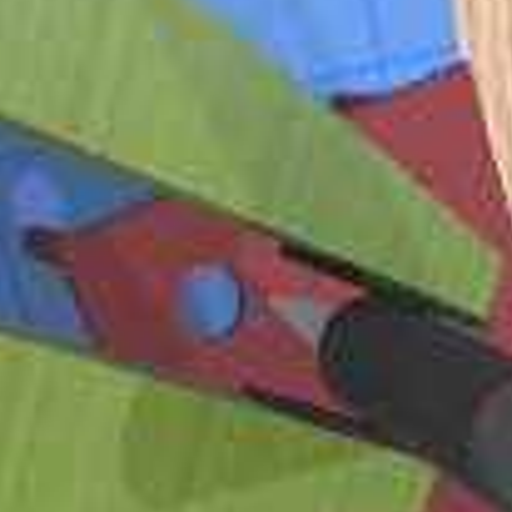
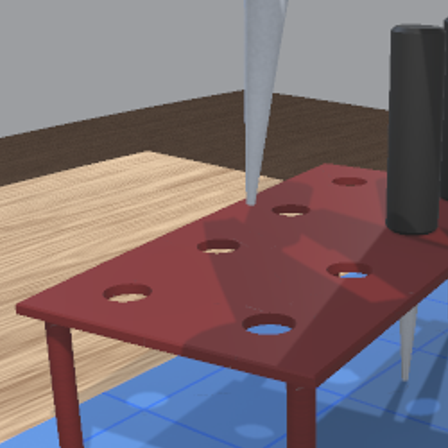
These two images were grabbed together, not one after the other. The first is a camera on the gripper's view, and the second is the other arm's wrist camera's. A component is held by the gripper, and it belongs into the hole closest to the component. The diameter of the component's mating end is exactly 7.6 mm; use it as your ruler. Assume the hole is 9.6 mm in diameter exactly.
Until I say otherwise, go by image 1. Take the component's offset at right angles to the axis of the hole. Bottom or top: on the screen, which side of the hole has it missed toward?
top
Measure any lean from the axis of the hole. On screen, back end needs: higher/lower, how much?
Higher, 3°
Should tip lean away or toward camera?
toward
